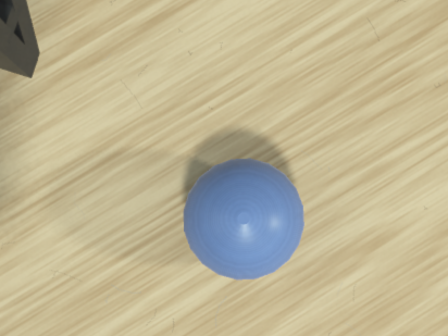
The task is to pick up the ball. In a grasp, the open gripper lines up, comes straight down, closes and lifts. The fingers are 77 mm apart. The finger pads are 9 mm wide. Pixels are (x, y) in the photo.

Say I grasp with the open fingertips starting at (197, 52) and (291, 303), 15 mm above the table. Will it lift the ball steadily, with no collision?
Yes.
